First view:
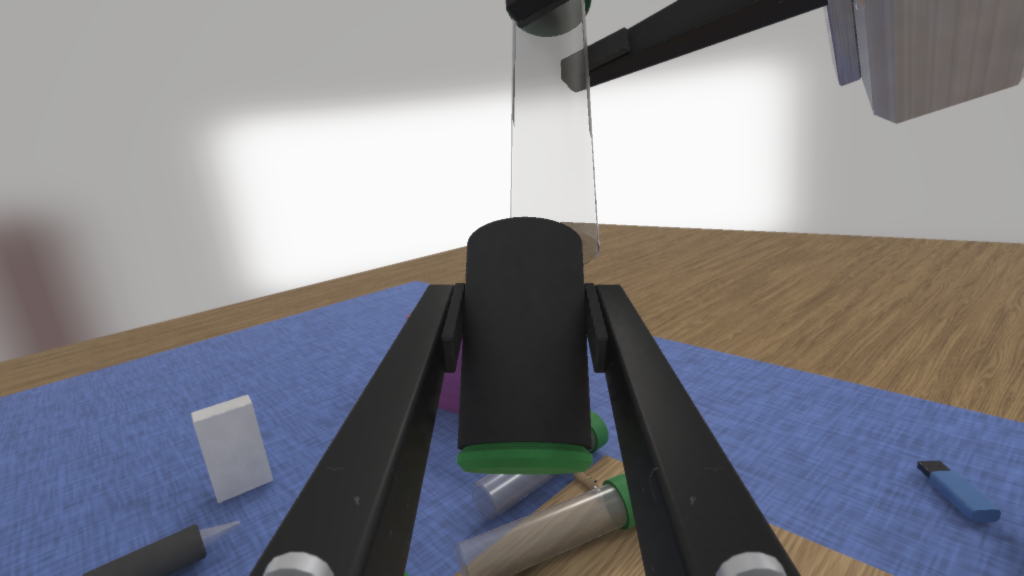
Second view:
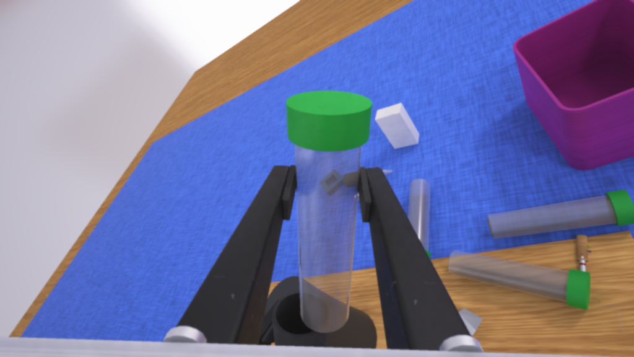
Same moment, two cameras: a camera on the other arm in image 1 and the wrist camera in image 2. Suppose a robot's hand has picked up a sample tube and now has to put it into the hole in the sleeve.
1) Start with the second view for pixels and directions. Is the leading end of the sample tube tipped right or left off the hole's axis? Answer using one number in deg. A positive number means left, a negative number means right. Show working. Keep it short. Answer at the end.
Leading end at (324, 312)
50 mm back along its center line: (326, 225)
If it were straight, that would be at (327, 225)
The difference has a component of 0.6 px left
At about 2.59 px/mm, that's 0.6 / 2.59 = 0.2 mm
Its tail end leans asin(0.2 / 50) = 0° that way
Answer: 0

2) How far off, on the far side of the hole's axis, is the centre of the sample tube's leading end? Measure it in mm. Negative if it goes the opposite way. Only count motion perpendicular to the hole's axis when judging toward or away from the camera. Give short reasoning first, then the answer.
The second view: leading end at (324, 312), hole at (300, 312)
The first view: leading end at (554, 254), hole at (524, 245)
Let g be the gap along the axis, d the offset away from the second view's camera, and s the offset to the right in the second view
s ≈ 11.2 mm
In the second view it looks -0.7 mm out along the axis: 0.62 g + 0.78 d - 0.04 s = -0.7
In the first view it looks -2.4 mm out along the axis: 0.89 g - 0.24 d - 0.39 s = -2.4
Solving: g = 1.7 mm, d = -1.7 mm
Answer: -1.7

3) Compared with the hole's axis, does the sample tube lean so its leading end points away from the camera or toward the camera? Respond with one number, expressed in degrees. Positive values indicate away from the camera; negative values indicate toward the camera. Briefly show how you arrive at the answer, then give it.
If it were straight, the sample tube would be seen about 38° from end-on
It's seen about 38° from end-on
Its tail end leans 38 - 38 = 0°
Answer: 0

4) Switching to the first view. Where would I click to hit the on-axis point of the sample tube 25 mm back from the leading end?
(552, 169)

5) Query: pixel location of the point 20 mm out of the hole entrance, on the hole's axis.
(524, 172)

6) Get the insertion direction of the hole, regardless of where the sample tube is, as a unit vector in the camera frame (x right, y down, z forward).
[0.00, 0.92, -0.39]

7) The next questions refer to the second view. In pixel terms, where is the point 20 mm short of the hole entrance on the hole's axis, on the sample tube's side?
(299, 281)

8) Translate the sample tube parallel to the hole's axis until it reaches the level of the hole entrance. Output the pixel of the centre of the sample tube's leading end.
(324, 315)

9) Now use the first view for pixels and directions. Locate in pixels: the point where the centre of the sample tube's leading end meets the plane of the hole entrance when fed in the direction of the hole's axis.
(554, 261)

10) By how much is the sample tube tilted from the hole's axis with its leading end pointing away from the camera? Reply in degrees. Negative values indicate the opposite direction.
0

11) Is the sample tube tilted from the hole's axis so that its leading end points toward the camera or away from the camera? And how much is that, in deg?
0 degrees

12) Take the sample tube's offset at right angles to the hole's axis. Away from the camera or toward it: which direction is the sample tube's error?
Away from the camera.

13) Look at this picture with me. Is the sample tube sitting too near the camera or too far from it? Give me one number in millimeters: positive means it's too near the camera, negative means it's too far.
-8.9 mm
